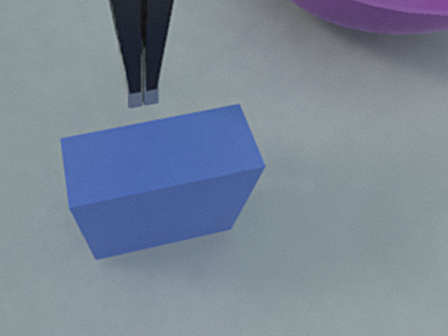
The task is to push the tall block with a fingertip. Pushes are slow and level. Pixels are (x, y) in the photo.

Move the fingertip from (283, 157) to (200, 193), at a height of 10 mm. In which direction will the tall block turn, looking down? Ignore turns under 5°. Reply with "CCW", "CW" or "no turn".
no turn
